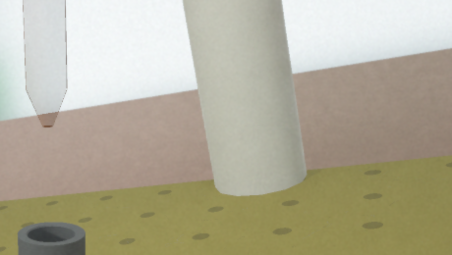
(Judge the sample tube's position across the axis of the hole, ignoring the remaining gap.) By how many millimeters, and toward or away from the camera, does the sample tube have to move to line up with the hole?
8.6 mm toward the camera.
